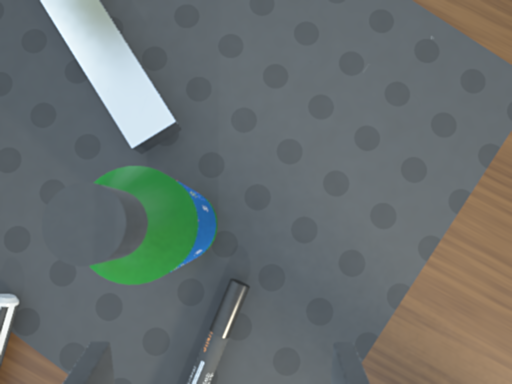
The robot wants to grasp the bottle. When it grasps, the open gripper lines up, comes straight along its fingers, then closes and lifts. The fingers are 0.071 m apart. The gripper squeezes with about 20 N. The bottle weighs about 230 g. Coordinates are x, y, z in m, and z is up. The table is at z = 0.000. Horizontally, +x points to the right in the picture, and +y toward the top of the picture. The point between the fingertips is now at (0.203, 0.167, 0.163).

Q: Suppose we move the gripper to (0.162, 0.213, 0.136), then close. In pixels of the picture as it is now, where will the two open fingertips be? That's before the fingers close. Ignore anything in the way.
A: (42, 218) and (215, 219)

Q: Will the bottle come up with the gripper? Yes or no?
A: Yes
